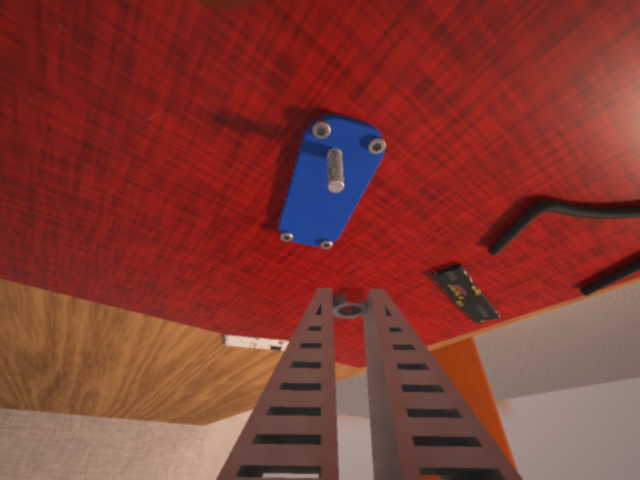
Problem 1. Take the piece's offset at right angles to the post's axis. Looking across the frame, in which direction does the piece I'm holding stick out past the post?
To the right.
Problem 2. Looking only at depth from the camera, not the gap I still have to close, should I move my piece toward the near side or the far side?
Toward the near side.
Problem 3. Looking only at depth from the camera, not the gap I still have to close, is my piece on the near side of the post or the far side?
It's on the far side.
